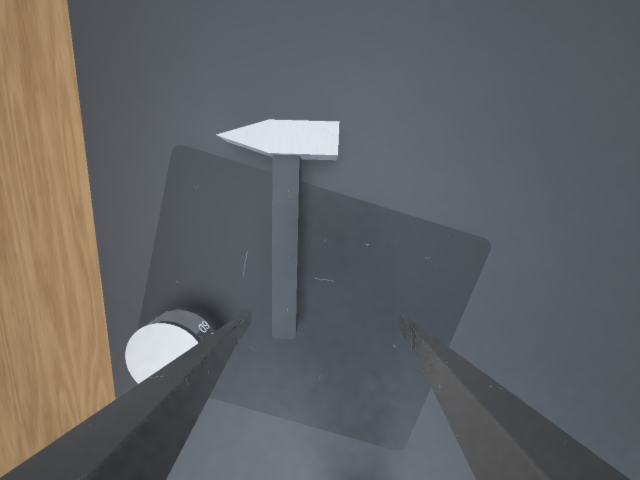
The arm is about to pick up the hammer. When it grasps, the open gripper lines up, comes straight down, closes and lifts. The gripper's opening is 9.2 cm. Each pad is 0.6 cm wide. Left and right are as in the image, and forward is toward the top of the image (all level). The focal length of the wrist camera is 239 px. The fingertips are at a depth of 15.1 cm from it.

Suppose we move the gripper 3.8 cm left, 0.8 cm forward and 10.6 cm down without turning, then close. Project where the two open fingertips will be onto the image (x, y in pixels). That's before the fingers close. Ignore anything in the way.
(246, 261) and (332, 262)

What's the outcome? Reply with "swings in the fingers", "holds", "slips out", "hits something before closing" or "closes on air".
swings in the fingers

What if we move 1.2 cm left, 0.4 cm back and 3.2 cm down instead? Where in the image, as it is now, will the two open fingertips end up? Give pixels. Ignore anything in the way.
(248, 300) and (368, 303)

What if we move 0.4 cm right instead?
(258, 317) and (404, 320)

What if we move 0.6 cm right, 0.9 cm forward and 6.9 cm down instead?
(281, 270) and (382, 272)

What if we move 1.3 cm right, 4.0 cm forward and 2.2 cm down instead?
(276, 247) and (410, 250)
